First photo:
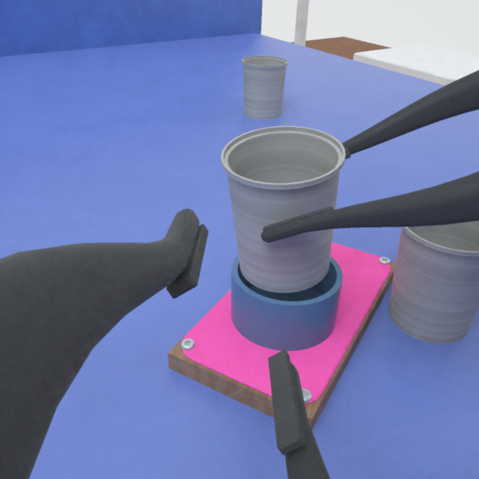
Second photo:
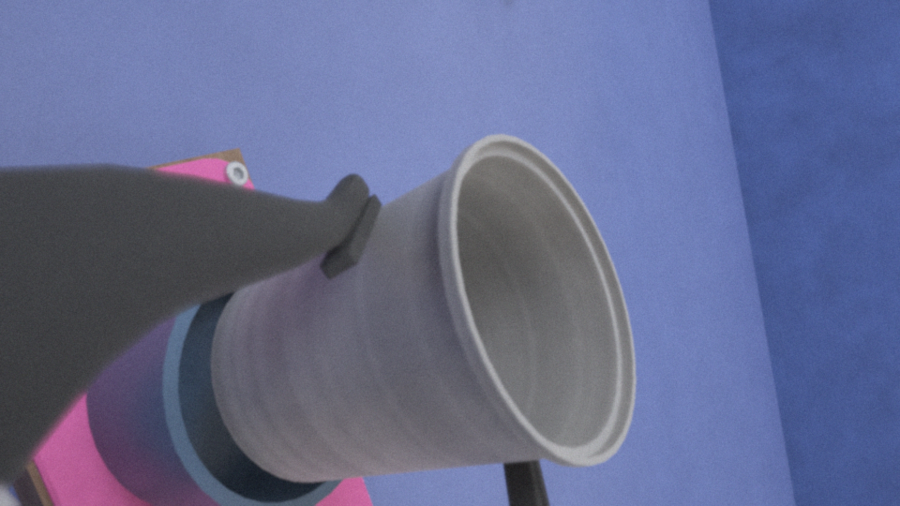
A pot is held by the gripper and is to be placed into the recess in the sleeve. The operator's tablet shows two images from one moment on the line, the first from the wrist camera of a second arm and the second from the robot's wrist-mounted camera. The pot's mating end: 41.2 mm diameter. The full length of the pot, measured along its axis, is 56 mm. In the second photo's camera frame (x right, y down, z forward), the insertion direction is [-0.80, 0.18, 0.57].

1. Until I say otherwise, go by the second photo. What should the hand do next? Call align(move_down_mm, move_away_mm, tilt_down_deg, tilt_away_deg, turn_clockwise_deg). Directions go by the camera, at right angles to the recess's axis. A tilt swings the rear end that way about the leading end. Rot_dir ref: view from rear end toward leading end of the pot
align(0.8, -1.4, 8, 1, 0)
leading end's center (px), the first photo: (284, 262)
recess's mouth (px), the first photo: (286, 270)
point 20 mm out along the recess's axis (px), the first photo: (290, 233)
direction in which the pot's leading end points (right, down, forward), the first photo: [0.06, 0.79, 0.61]
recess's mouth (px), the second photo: (286, 376)
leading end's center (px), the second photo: (306, 370)
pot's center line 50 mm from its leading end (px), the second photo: (520, 301)
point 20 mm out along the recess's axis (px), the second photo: (360, 368)
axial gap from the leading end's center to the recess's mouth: 4 mm
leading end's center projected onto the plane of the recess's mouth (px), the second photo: (291, 371)
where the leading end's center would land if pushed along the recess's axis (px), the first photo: (283, 269)
